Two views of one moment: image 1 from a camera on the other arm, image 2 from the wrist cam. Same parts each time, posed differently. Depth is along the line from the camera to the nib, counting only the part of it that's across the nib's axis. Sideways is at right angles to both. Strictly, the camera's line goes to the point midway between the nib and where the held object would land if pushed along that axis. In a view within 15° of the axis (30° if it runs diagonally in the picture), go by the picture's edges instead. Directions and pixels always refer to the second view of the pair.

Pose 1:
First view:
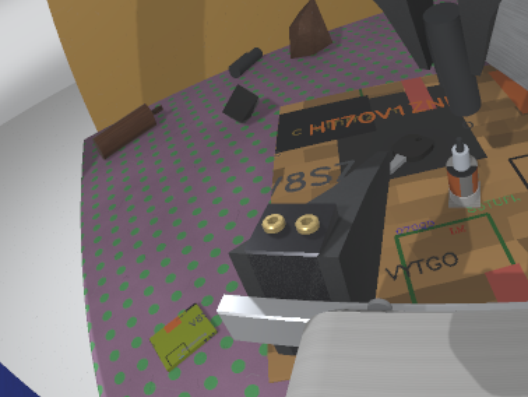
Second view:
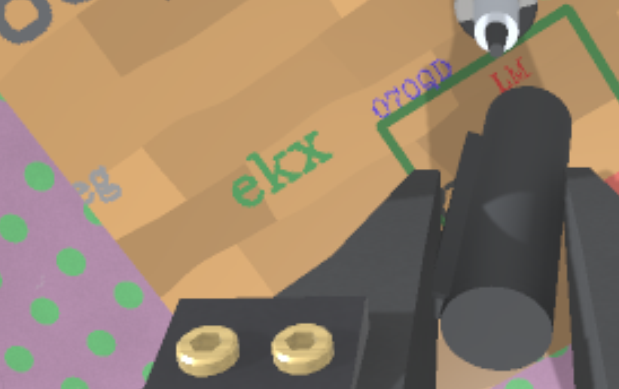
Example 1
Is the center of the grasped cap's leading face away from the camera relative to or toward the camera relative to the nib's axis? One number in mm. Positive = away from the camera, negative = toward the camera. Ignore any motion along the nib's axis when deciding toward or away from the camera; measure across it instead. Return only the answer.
1.5
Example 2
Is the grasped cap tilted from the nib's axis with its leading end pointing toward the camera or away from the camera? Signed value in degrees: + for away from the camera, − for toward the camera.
-3
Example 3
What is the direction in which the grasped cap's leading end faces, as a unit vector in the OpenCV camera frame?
[0.09, -0.59, 0.80]
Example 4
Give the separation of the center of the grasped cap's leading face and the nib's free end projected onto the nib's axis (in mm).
24.0 mm

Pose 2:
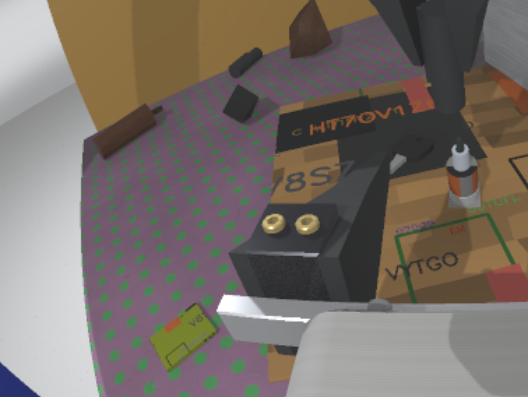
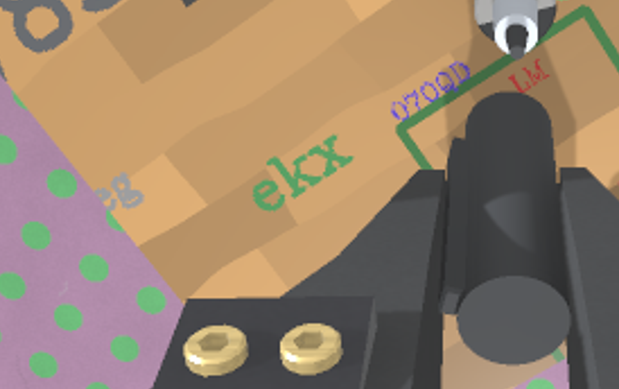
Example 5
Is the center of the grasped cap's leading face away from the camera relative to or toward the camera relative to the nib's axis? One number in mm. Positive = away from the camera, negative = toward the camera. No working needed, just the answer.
1.7
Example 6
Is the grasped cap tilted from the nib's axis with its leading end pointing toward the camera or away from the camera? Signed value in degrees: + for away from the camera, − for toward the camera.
0
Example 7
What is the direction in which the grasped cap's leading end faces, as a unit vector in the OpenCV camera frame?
[-0.02, -0.55, 0.84]
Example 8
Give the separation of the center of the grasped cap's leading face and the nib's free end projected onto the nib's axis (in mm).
24.5 mm

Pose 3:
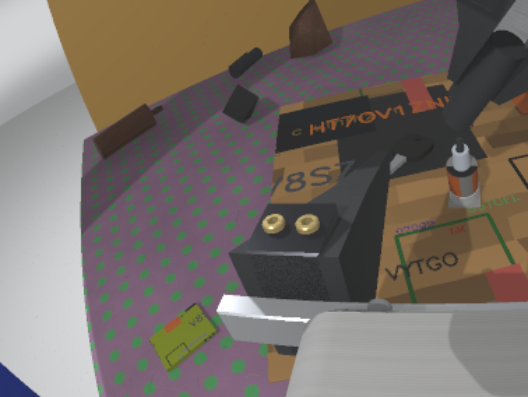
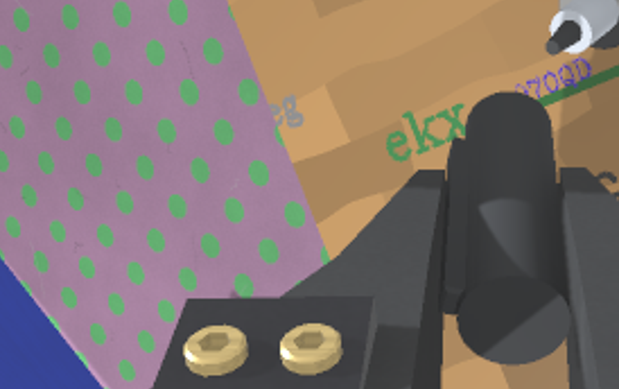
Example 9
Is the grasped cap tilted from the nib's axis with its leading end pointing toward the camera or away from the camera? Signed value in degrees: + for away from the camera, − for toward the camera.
19
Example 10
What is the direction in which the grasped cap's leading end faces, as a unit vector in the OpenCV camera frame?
[-0.02, -0.55, 0.84]
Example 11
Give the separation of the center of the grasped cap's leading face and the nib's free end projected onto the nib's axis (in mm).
20.2 mm

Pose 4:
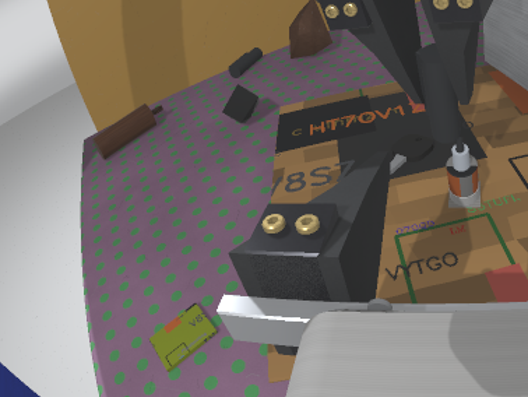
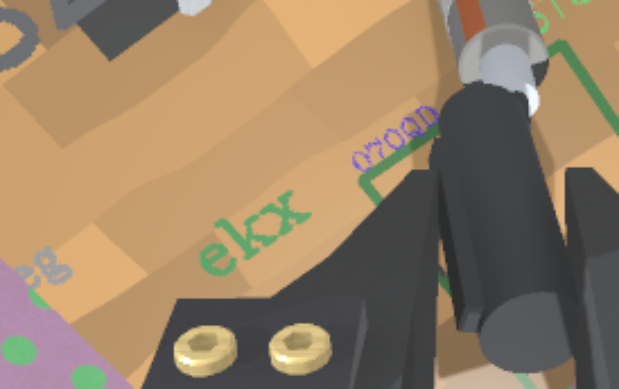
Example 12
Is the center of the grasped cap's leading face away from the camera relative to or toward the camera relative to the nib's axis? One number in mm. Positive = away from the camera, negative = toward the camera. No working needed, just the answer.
-3.7
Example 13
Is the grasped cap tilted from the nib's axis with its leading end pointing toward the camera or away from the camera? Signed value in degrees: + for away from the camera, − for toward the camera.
0
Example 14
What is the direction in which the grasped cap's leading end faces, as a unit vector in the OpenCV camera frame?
[-0.16, -0.61, 0.78]
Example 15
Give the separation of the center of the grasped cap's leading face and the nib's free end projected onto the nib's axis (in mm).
0.2 mm

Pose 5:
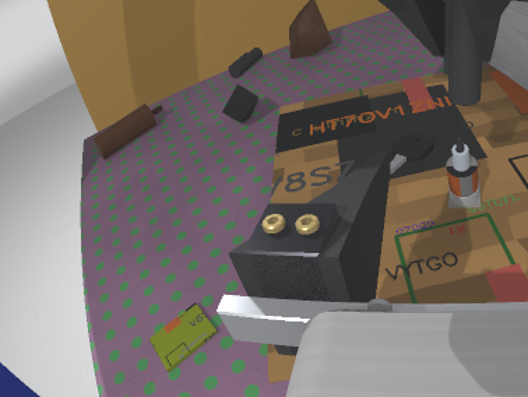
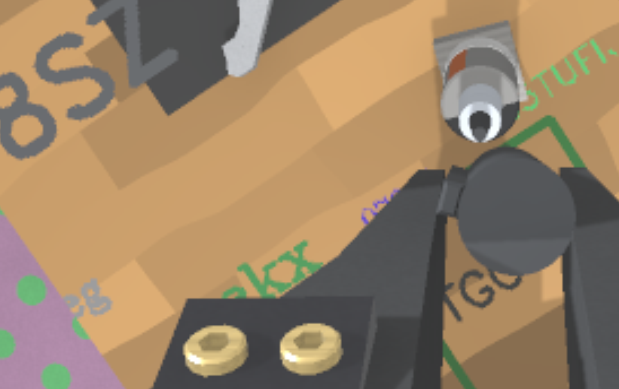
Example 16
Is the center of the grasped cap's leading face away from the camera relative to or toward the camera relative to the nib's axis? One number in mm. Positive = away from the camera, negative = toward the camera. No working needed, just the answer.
0.6
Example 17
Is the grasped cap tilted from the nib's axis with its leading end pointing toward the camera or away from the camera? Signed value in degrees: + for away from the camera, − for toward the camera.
16
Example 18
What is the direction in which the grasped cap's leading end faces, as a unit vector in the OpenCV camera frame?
[-0.04, -0.09, 1.00]
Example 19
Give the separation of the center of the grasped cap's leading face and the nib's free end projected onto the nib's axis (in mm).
27.2 mm
